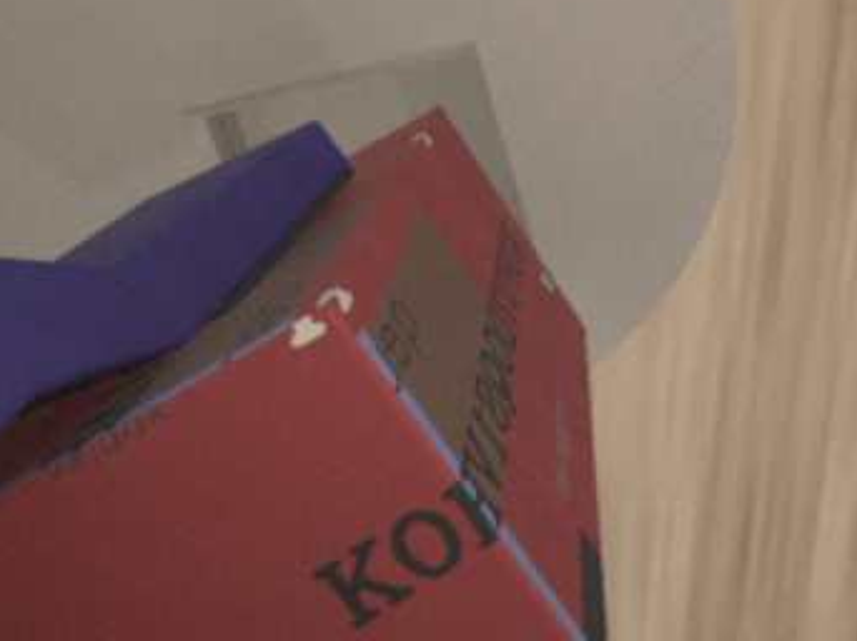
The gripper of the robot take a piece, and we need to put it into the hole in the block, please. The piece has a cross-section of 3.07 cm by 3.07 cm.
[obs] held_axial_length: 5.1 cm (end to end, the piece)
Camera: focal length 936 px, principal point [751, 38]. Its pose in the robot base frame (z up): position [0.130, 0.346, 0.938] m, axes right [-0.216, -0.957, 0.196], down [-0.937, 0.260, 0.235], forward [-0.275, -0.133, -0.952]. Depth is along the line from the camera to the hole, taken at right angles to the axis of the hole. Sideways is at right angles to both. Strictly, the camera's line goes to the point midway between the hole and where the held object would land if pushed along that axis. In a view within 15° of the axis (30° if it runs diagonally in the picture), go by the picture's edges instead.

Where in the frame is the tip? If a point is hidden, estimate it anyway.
[391, 291]
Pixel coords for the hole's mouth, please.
[372, 204]
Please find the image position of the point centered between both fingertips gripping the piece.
[377, 348]
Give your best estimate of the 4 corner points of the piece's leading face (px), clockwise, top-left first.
[183, 253], [439, 108], [580, 325], [345, 467]
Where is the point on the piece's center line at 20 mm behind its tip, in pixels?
[353, 382]
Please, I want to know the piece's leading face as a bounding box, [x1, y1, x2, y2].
[183, 108, 580, 467]
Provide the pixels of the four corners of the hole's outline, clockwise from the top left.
[197, 122], [462, 57], [529, 279], [285, 347]
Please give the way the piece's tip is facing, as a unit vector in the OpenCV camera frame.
[-0.20, -0.15, 0.97]
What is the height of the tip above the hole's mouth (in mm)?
17.1
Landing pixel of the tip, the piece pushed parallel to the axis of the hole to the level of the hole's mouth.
[414, 224]
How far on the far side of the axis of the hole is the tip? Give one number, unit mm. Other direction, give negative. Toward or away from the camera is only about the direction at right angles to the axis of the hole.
+0.9
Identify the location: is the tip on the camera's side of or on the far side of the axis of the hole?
far side
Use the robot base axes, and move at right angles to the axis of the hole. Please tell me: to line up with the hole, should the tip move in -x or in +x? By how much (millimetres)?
4.1 mm +x
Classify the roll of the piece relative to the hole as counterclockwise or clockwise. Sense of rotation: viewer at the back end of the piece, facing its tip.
counterclockwise
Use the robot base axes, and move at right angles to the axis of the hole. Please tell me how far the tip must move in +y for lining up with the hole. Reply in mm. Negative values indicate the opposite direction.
+4.0
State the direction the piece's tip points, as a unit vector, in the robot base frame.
[-0.08, 0.03, -1.00]
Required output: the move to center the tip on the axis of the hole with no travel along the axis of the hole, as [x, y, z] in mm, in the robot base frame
[4.1, 4.0, 0.0]
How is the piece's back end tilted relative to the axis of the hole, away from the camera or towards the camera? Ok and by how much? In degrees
5 deg towards
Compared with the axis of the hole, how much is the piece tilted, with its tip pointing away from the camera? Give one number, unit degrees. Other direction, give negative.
+5
